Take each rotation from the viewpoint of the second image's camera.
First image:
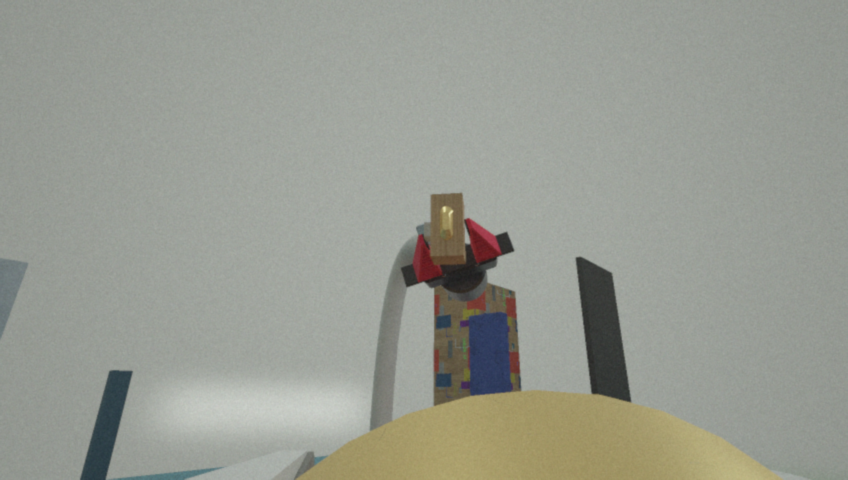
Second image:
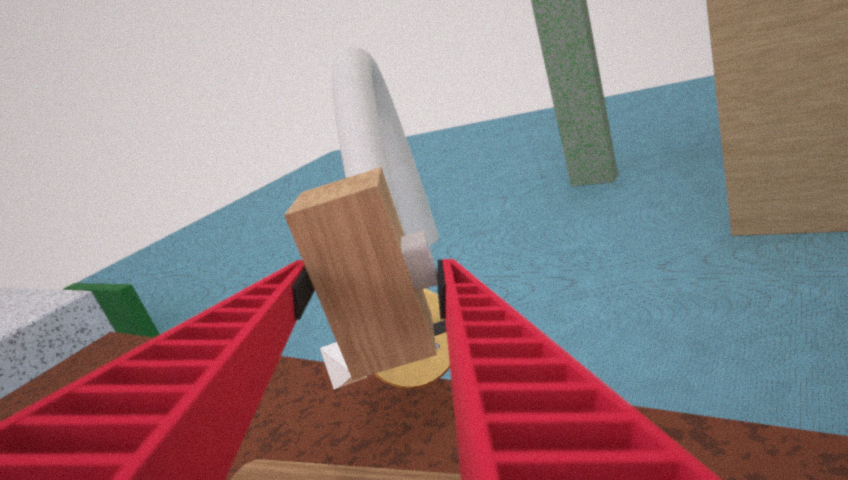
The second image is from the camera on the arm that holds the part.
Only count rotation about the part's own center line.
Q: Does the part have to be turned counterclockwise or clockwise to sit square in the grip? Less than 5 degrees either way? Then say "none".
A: Clockwise
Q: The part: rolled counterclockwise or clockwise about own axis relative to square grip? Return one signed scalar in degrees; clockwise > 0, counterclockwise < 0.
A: -17
